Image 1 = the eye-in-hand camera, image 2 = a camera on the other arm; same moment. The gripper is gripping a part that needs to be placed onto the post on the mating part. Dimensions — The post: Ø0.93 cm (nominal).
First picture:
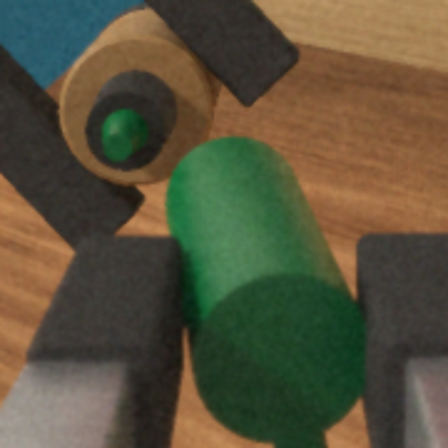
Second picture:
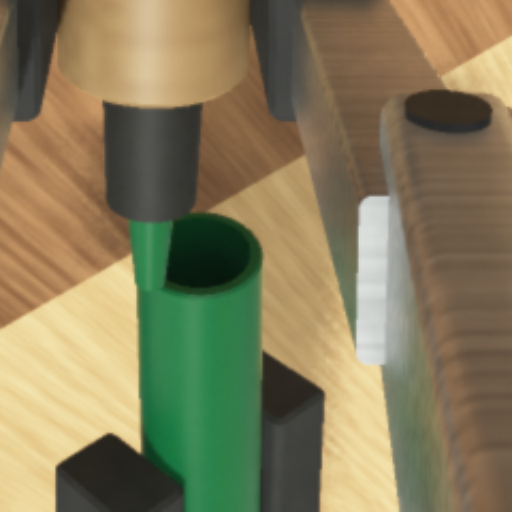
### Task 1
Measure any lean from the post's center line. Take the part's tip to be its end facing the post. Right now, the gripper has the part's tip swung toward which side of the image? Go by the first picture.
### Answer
Left

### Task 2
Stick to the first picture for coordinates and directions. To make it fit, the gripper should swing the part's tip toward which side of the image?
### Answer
Right

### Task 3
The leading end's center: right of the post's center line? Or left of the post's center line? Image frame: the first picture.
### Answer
Right

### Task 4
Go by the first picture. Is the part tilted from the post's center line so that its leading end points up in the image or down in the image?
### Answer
Up

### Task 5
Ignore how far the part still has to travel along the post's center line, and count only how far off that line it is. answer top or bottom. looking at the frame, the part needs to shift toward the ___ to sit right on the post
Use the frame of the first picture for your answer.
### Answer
top

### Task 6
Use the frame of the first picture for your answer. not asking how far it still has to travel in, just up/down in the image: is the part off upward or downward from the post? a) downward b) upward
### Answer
a
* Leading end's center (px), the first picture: (232, 201)
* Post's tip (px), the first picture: (117, 147)
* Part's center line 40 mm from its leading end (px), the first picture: (282, 357)
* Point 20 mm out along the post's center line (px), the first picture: (95, 189)
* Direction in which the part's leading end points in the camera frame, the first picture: [-0.15, -0.20, 0.97]
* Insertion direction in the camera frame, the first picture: [-0.04, -0.13, 0.99]
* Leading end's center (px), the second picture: (199, 251)
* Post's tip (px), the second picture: (149, 282)
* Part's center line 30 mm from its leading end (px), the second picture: (200, 474)
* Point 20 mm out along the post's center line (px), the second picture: (146, 466)
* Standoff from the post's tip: 4 mm
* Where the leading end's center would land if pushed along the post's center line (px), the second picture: (200, 218)
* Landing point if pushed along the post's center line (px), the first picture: (233, 192)
